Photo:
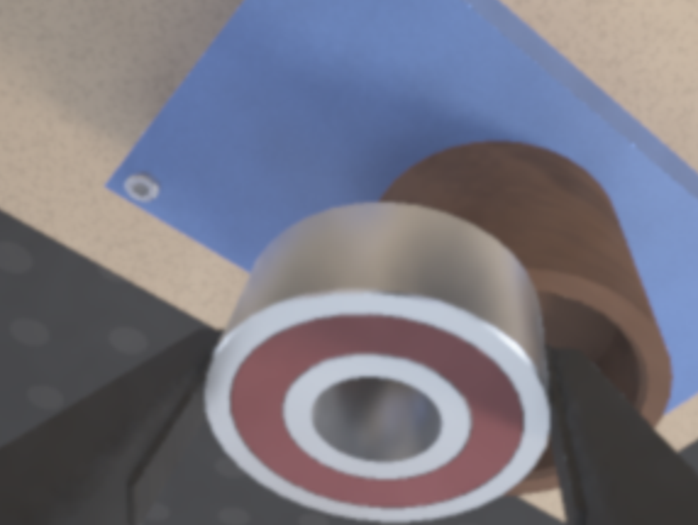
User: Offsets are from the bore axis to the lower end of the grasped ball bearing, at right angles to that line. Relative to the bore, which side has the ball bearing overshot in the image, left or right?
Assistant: Left

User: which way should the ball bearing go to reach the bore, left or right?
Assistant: right

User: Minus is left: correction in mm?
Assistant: 16 mm

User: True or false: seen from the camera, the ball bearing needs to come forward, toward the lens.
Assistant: False

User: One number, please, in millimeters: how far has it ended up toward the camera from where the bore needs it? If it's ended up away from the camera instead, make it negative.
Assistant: +17 mm

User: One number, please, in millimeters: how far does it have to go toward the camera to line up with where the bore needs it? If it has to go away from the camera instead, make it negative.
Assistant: -17 mm

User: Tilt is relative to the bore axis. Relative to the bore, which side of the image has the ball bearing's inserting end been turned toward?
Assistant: Right

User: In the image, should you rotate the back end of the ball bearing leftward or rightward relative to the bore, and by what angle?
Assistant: Rightward, 2.3°

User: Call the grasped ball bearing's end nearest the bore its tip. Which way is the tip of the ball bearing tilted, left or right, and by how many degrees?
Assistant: Right, 2.3 degrees
